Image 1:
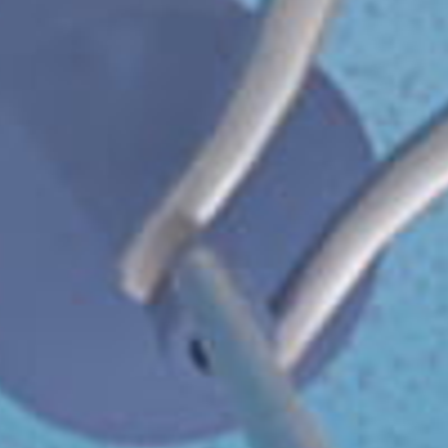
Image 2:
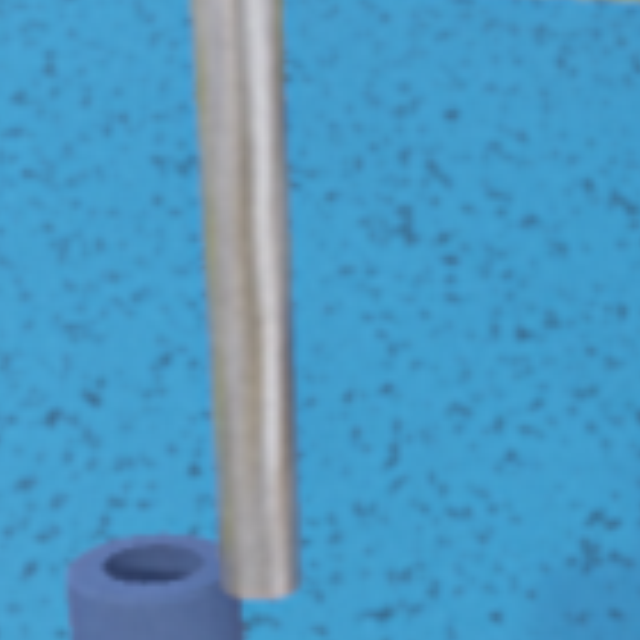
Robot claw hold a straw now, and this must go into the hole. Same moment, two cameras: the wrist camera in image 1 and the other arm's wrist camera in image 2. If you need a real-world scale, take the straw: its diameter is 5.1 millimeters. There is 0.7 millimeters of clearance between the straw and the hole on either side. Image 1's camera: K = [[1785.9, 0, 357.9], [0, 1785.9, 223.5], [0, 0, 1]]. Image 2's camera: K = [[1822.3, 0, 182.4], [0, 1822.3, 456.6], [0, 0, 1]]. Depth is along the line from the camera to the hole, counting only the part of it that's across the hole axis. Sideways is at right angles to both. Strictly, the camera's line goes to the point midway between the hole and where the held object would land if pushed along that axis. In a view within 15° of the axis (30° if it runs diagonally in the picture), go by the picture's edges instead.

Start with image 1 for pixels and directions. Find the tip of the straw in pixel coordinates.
[196, 274]

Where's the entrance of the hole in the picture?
[222, 346]

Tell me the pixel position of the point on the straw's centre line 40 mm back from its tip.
[282, 435]

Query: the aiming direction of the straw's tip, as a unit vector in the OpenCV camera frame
[-0.24, -0.27, 0.93]

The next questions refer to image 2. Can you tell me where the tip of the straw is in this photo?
[261, 582]

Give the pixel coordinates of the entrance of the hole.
[152, 563]

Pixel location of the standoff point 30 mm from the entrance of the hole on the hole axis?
[122, 78]

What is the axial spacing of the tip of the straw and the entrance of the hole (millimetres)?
0.2 mm

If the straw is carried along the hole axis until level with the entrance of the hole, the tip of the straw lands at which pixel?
[261, 584]

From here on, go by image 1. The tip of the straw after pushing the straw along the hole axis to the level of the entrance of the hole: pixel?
[196, 274]

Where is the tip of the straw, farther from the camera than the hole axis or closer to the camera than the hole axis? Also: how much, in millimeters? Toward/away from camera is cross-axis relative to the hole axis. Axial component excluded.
Closer, 7.8 mm

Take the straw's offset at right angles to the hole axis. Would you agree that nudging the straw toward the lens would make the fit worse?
Yes

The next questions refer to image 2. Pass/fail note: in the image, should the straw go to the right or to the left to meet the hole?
To the left

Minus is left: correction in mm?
-6.6 mm
